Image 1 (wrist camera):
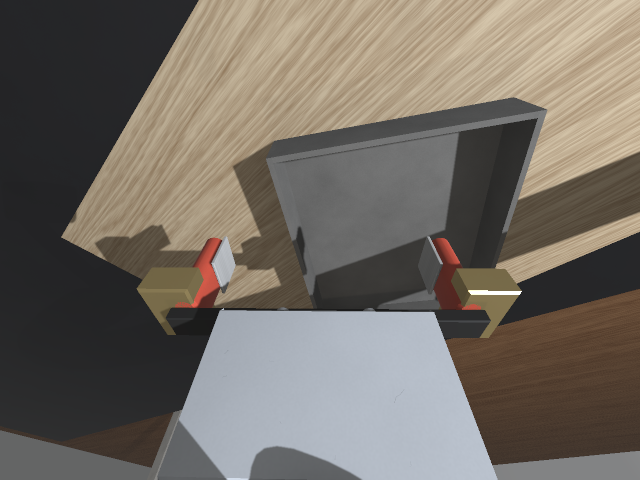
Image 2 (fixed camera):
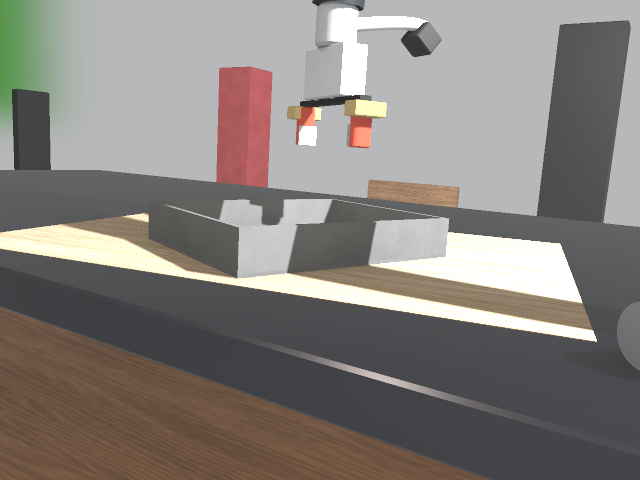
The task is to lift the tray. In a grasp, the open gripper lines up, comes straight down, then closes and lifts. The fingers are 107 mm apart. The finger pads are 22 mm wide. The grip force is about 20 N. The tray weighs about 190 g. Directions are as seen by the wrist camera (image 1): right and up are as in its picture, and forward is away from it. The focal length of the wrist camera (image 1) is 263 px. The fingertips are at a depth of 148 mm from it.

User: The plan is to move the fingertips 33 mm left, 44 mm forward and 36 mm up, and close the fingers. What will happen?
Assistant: The fingers miss it, and close on air.

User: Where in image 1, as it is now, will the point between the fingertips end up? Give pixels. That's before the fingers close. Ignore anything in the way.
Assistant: (278, 199)

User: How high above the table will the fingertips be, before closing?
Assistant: 39 mm

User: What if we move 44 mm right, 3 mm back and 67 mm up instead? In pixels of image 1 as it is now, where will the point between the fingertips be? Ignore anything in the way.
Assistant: (406, 130)

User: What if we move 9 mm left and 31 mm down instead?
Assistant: (309, 306)

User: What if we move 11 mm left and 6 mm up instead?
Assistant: (305, 240)

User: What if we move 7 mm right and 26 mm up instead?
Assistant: (338, 205)
